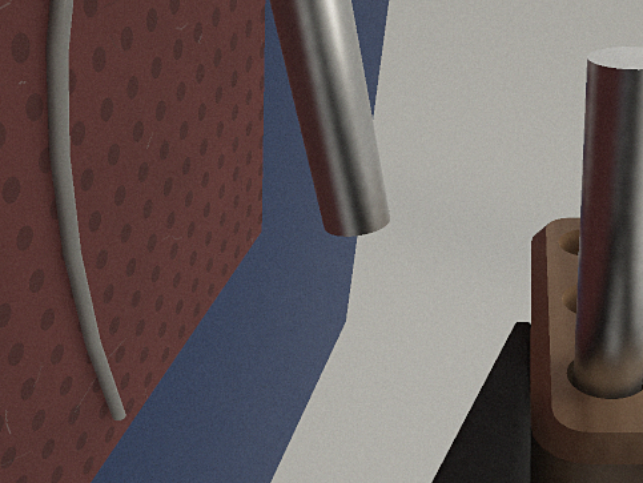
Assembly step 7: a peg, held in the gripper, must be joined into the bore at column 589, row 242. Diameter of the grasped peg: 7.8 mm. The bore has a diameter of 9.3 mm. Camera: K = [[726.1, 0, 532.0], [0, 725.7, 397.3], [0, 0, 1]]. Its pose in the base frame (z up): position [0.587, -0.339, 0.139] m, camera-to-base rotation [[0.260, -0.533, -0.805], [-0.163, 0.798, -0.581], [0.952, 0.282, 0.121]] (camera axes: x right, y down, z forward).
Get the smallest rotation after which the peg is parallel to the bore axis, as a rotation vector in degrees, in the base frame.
[-1, -3, 1]
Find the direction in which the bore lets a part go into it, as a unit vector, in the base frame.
[-0.92, 0.27, 0.30]
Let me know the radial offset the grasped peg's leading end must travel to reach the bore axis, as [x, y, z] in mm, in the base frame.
[1.9, -22.5, 26.4]
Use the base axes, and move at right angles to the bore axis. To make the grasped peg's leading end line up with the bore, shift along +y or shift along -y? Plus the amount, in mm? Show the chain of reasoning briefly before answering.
Move right ≈ 30.5 mm, along [0.24, -0.23, 0.94]
Move farther from the camera ≈ 16.7 mm, along [-0.32, -0.94, -0.14]
y: 30.5 × -0.23 + 16.7 × -0.94 = -22.7 mm
Final answer: -y, 22.7 mm
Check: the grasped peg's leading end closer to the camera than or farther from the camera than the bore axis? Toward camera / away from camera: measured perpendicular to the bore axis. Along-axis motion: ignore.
closer
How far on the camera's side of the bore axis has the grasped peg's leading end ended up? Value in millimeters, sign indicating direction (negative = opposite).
16.7
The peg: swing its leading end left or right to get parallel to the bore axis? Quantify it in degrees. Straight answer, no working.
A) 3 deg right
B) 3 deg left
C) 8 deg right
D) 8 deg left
B
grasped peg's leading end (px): (357, 222)
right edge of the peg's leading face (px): (390, 220)
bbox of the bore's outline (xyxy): [558, 228, 621, 256]
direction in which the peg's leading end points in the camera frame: [0.05, 0.80, 0.60]
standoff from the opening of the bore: 11.7 mm
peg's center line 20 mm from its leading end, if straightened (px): (328, 38)
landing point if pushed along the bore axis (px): (370, 307)
